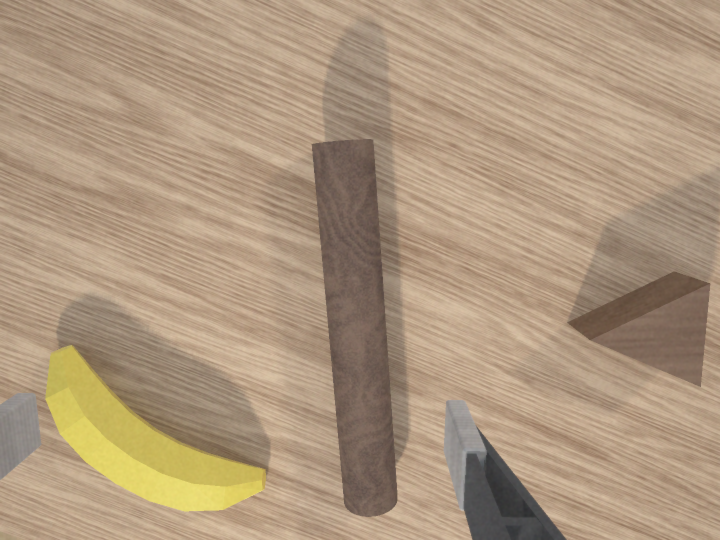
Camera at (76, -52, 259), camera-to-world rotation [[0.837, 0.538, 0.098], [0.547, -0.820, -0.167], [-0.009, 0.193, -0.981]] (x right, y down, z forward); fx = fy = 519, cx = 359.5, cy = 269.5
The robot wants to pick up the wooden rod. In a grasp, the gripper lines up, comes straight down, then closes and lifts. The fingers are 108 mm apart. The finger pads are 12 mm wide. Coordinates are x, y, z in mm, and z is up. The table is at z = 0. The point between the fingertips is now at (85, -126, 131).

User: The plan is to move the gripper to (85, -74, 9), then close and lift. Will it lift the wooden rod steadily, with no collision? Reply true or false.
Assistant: true

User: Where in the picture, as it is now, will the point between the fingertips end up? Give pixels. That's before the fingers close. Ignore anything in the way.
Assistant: (354, 217)

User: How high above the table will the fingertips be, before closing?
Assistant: 9 mm
